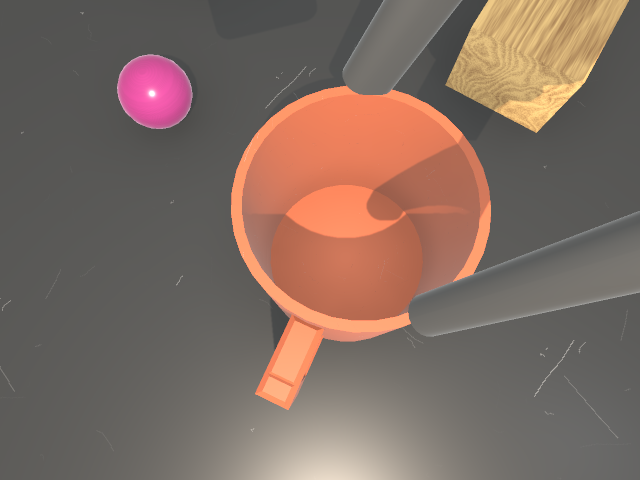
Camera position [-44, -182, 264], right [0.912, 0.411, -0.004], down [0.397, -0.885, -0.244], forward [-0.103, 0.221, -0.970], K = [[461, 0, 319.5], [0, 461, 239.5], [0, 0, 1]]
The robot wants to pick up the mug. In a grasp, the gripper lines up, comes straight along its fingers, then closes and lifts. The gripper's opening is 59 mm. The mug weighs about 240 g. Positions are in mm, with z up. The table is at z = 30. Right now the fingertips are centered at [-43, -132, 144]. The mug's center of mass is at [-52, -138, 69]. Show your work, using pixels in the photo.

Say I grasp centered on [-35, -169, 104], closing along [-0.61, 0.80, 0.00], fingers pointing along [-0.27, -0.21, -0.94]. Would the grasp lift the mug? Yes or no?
Open fingertips: [340, 249] and [383, 421]
Their height above the table: 74 mm
Way in: clear.
The fingers overlap it by 22 mm from their tips.
Width at the pads: 4 mm
Once gripped, the pads press on it head-on.
Weight: about 240 g
Center of mass: [345, 251]
The pads can hold that.
Answer: Yes
